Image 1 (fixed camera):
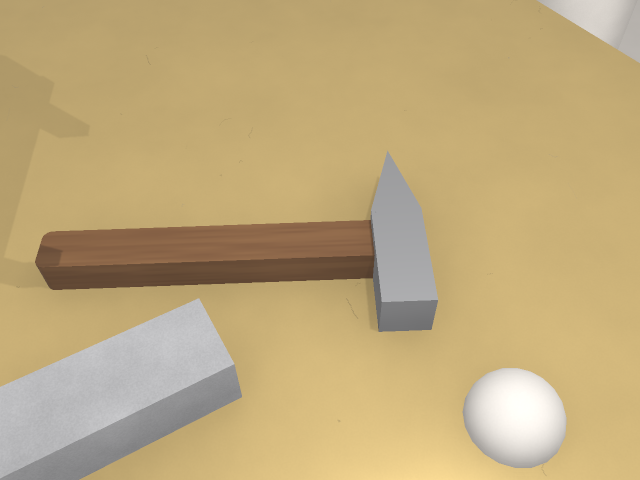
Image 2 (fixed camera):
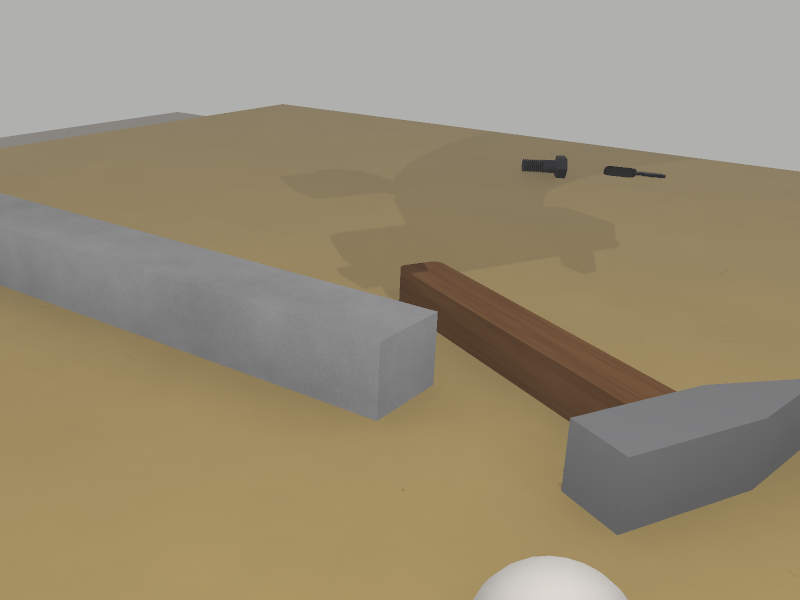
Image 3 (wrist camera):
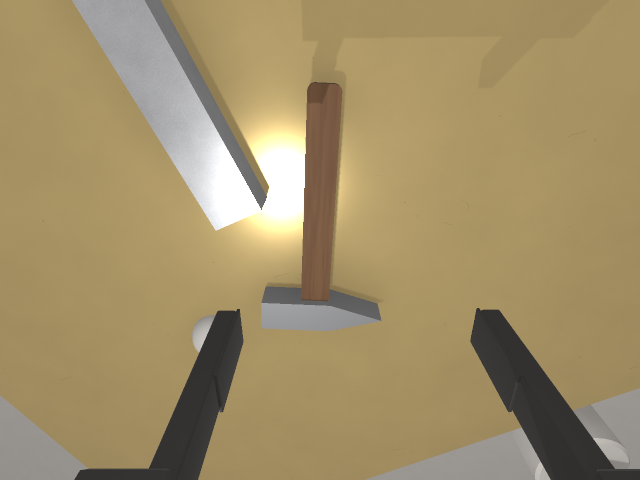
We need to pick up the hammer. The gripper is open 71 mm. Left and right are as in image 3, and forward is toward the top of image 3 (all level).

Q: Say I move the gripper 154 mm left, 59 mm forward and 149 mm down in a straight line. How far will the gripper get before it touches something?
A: About 210 mm
